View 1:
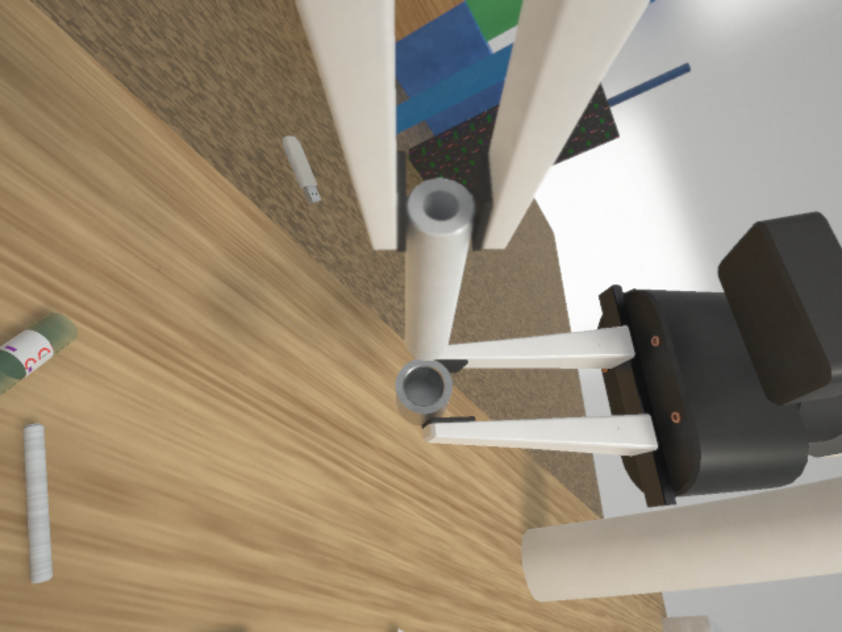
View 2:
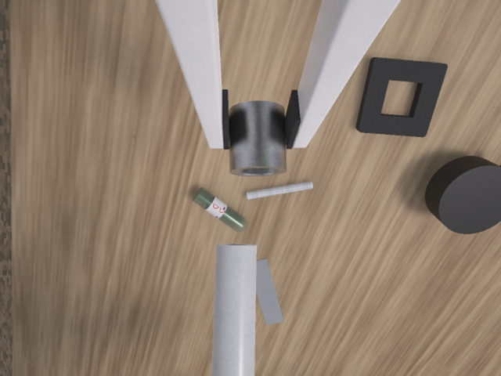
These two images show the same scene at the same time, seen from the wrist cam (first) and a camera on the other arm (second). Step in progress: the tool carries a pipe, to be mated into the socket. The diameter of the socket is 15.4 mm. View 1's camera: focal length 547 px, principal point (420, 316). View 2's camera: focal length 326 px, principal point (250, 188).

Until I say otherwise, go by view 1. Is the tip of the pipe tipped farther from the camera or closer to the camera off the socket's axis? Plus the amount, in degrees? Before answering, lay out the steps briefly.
Tip at (426, 340)
50 mm back along its center line: (434, 269)
If it were straight, that would be at (435, 275)
The difference has a component of 6.6 px farther from the camera
At about 3.46 px/mm, that's 6.6 / 3.46 = 1.9 mm
Its rear end leans asin(1.9 / 50) = 2° that way, so its tip points closer to the camera
So: 2° closer

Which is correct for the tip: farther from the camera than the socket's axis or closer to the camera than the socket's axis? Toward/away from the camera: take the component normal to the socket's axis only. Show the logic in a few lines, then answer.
View 1: tip at (426, 340), socket at (424, 385)
View 2: tip at (236, 244), socket at (258, 172)
Let g be the gap along the axis, d the offset away from view 1's camera, and s the offset to the right in view 1
s ≈ -1.4 mm
In view 1 it looks 15.3 mm out along the axis: 0.26 g + 0.97 d + 0.01 s = 15.3
In view 2 it looks 26.5 mm out along the axis: 0.98 g - 0.05 d - 0.17 s = 26.5
Solving: g = 27.2 mm, d = 8.5 mm
So: Farther
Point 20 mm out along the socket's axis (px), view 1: (426, 370)
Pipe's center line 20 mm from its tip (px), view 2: (234, 301)
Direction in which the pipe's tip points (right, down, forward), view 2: [0.02, -0.99, 0.13]
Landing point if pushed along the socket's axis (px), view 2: (235, 171)
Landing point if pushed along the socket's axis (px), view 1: (423, 363)

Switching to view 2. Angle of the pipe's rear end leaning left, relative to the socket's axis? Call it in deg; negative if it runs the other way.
2
